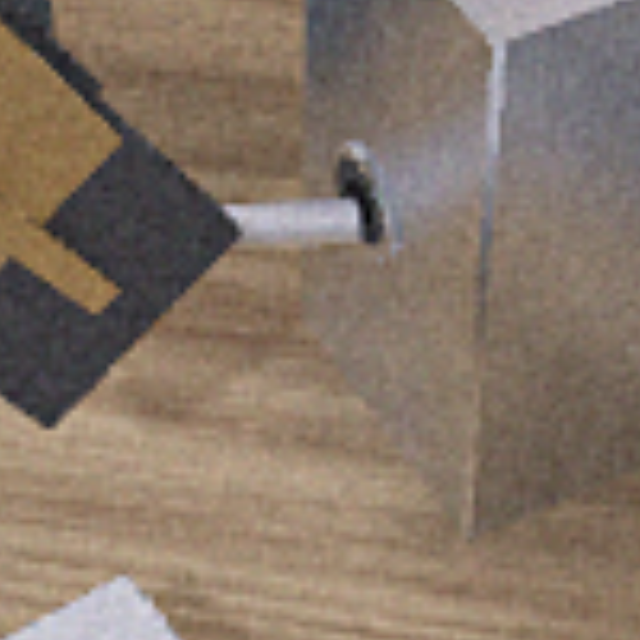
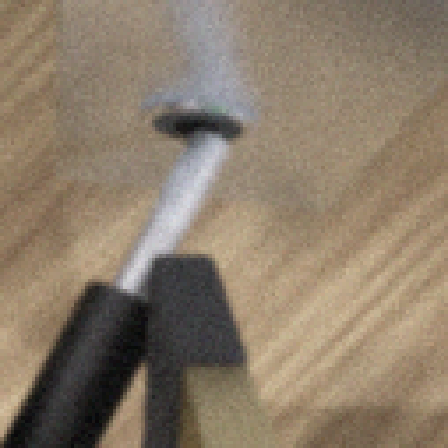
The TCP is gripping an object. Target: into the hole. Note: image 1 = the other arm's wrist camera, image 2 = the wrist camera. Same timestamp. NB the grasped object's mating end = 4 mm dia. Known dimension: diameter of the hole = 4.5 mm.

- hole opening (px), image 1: (359, 202)
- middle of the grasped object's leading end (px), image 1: (361, 220)
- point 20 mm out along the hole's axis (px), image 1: (160, 277)
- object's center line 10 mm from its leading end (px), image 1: (251, 225)
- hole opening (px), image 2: (197, 127)
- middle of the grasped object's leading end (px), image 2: (213, 137)
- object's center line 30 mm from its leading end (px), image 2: (63, 417)
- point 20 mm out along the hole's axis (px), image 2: (172, 337)
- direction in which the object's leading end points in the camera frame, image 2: [0.47, -0.87, 0.16]
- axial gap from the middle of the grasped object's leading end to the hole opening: 0.7 mm
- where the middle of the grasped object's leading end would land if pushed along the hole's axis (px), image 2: (214, 131)
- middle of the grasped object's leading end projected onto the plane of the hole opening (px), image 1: (368, 218)
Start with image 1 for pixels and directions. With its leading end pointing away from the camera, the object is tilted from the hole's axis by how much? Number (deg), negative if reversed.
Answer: -12
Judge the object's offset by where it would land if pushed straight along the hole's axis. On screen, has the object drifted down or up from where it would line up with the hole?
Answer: Down
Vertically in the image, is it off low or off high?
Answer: Low
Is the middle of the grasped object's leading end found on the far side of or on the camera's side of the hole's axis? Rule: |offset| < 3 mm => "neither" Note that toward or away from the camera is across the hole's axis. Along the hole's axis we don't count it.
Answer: neither
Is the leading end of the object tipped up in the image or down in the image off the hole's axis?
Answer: down
